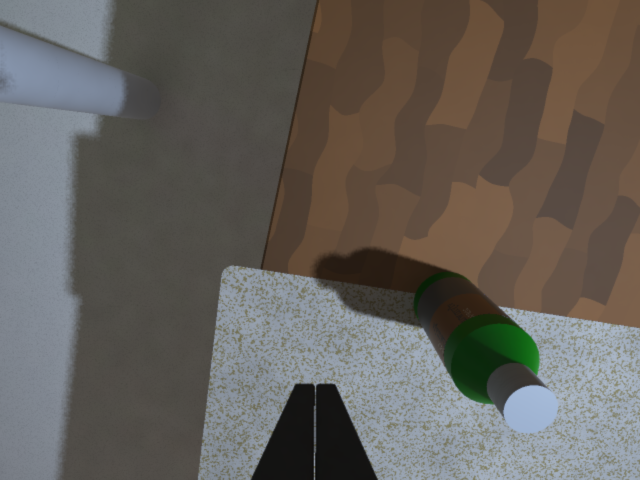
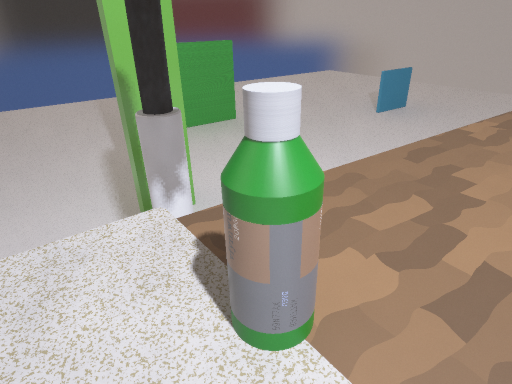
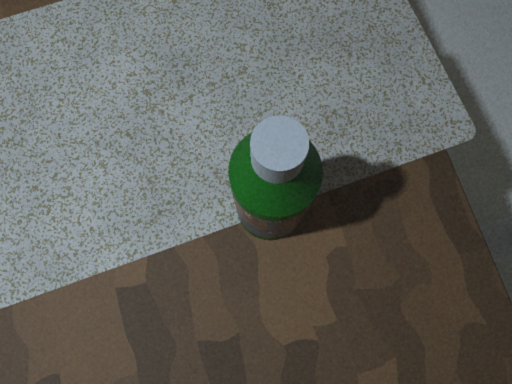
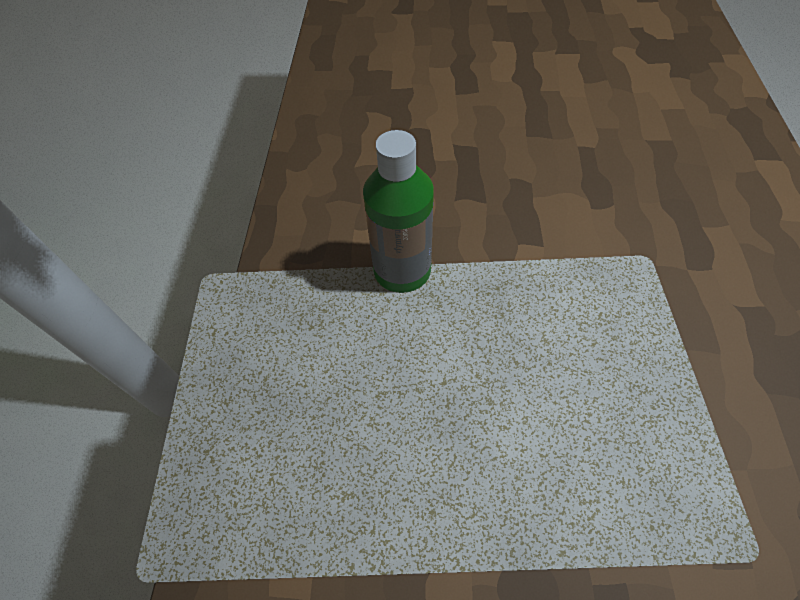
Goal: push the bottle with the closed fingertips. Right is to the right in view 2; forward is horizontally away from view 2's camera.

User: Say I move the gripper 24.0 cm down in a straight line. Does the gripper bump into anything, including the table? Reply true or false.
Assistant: false
